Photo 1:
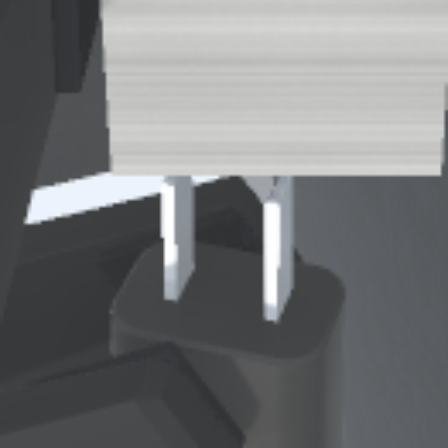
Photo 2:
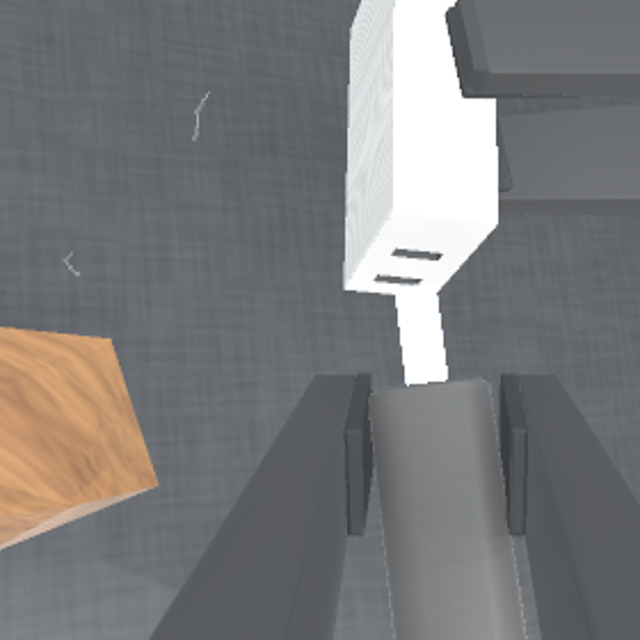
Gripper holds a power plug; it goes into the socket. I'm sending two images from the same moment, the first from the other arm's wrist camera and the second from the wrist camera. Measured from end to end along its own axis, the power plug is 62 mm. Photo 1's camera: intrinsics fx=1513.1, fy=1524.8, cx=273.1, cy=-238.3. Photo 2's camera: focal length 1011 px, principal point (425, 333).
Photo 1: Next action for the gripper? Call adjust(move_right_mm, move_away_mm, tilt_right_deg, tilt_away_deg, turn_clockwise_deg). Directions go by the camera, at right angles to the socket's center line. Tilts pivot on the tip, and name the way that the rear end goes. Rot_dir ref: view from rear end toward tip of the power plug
adjust(9.8, -1.2, 0, 7, 17)
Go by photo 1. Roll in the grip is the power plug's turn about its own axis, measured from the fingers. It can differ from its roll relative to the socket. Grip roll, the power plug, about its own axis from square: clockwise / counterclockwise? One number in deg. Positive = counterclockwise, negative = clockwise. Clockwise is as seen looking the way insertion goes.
0
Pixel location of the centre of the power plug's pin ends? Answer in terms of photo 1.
(227, 176)
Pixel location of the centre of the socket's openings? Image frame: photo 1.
(312, 123)
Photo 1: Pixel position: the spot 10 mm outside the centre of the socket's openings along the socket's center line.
(311, 190)
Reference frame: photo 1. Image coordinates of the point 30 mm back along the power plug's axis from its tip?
(230, 383)
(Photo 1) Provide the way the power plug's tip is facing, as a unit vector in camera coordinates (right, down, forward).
[0.00, -0.94, -0.34]
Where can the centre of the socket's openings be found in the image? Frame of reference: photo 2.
(407, 267)
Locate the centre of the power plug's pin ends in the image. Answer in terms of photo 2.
(415, 297)
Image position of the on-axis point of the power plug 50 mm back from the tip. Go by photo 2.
(456, 617)
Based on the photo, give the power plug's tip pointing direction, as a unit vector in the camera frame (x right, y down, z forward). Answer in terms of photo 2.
[-0.12, -0.96, 0.26]
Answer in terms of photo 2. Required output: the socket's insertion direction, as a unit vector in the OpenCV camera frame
[0.00, -0.95, 0.30]
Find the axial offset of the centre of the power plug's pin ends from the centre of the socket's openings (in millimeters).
8.9 mm
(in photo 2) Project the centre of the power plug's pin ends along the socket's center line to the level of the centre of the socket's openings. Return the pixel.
(415, 246)
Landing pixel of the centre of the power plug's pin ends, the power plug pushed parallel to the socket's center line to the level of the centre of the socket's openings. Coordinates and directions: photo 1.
(226, 116)
